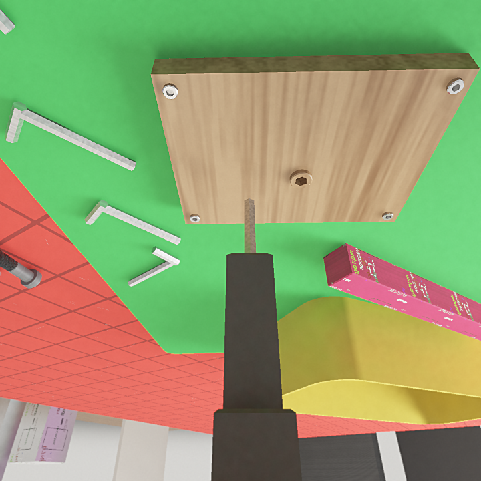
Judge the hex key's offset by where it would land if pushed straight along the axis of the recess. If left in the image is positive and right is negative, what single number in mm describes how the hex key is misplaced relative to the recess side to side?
+22.6 mm
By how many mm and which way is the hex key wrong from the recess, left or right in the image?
22.6 mm left
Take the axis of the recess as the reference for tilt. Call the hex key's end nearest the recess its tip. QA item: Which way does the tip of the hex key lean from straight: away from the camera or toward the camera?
The tip leans 11.4° away from the camera.
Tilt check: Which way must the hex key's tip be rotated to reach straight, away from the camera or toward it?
The tip must be rotated 11.4° toward the camera.
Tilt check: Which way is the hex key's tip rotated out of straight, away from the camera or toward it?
The tip is rotated 11.4° away from the camera.
